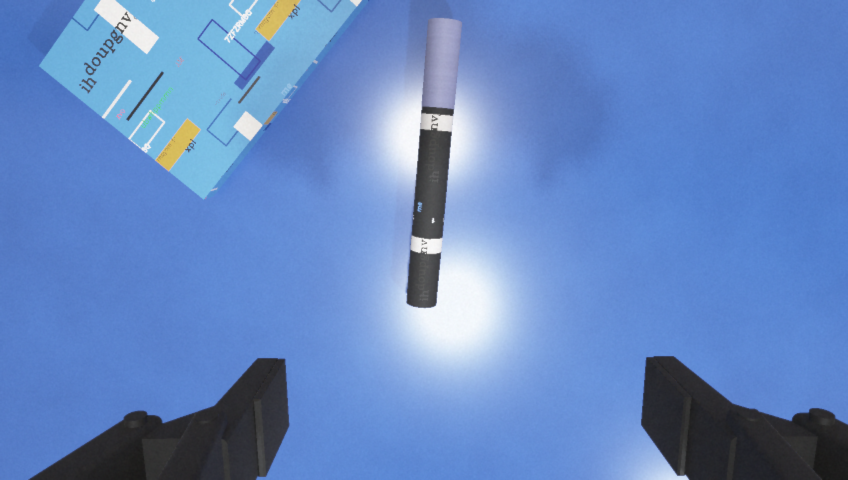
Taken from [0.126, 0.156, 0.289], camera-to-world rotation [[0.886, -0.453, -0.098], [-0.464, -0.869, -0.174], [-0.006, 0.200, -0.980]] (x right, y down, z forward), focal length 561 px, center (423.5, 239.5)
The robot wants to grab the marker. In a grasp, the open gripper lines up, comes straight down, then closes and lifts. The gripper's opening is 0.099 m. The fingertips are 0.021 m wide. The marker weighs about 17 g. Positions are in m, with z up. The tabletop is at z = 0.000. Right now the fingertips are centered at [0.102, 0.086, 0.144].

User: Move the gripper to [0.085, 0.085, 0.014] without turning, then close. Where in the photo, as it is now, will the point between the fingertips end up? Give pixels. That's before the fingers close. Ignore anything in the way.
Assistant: [421, 289]

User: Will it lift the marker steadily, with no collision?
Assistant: No

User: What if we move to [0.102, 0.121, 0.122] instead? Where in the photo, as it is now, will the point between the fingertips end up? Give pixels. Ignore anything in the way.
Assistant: [409, 266]

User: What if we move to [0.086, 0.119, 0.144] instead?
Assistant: [358, 318]

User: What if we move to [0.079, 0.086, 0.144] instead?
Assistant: [393, 425]
